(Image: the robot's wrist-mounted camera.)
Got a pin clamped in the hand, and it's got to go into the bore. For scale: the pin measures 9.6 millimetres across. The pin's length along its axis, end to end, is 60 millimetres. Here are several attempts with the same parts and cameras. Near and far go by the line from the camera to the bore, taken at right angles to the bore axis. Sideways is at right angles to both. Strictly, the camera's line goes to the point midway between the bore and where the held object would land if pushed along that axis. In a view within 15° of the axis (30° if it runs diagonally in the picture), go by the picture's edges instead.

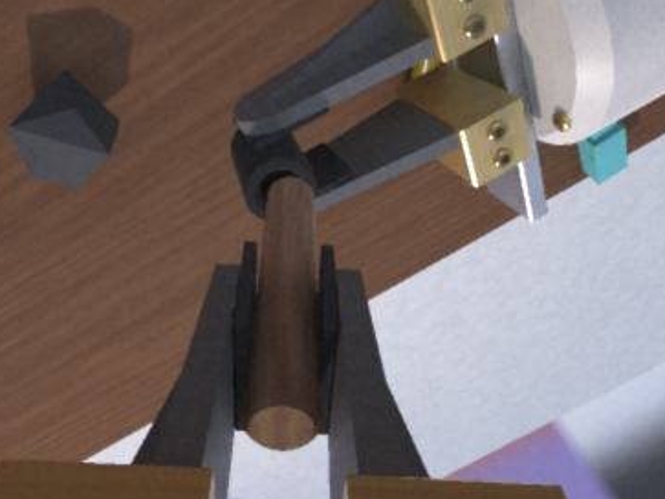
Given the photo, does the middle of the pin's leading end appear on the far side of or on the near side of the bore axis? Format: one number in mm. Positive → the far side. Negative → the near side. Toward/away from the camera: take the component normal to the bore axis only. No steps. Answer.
-3
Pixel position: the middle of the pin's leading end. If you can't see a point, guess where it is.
(290, 196)
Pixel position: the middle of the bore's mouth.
(281, 191)
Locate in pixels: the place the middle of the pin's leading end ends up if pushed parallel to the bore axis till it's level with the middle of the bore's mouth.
(282, 177)

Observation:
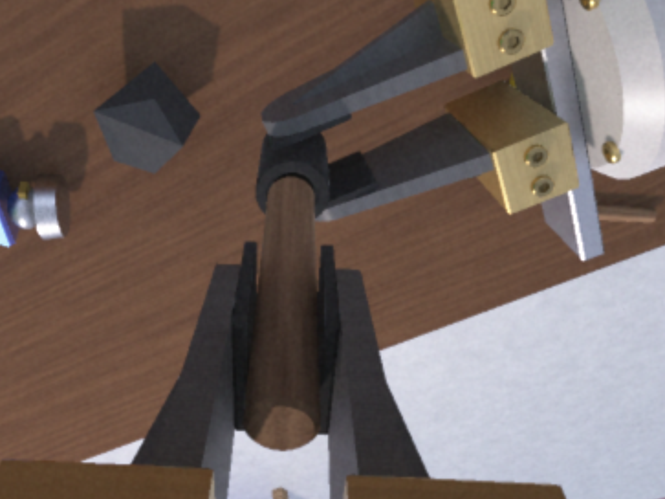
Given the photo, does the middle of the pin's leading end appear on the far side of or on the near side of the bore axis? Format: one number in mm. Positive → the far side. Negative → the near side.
-4
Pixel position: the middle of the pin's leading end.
(290, 196)
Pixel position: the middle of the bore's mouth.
(292, 194)
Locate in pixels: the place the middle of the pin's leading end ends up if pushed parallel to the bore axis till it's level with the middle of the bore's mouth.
(291, 178)

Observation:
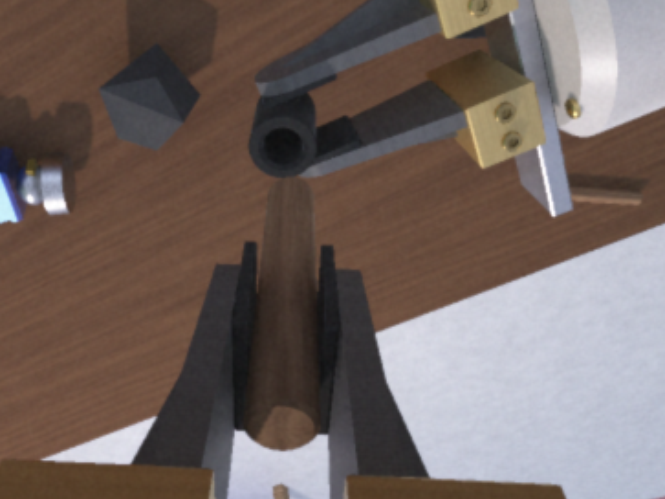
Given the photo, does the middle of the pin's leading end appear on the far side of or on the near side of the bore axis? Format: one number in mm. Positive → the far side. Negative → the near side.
0
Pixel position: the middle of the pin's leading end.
(290, 196)
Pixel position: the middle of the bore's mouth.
(282, 148)
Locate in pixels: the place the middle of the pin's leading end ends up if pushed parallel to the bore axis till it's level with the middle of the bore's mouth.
(293, 147)
